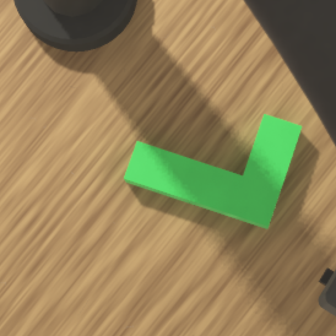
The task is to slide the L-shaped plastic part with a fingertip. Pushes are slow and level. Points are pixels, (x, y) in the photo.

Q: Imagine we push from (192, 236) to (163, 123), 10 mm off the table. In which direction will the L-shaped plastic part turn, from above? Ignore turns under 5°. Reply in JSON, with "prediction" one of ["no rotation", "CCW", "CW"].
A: {"prediction": "CW"}
